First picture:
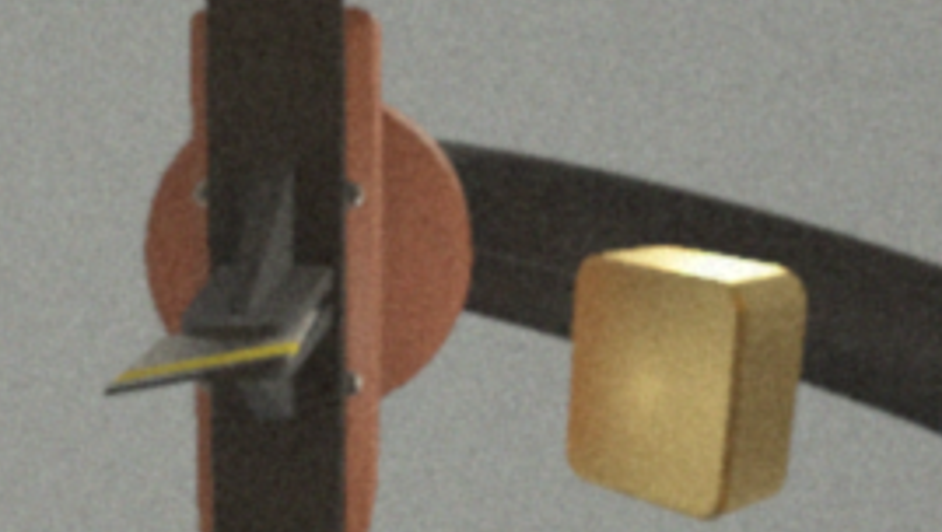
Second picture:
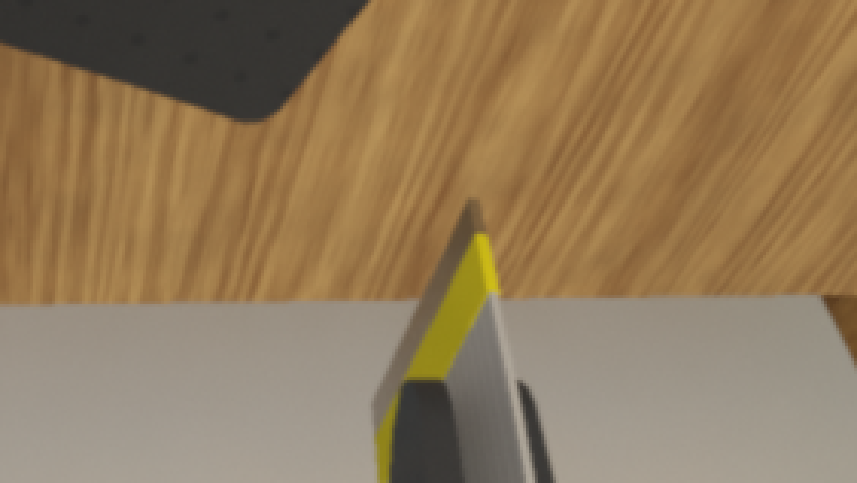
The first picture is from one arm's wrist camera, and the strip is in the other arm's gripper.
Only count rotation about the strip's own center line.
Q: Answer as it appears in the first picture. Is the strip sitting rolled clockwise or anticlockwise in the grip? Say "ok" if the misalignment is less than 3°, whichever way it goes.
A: anticlockwise

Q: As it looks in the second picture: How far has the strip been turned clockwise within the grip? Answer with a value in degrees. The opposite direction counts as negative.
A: +12

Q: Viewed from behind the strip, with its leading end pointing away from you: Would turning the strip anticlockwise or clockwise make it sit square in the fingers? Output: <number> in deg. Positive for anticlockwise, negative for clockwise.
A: +12
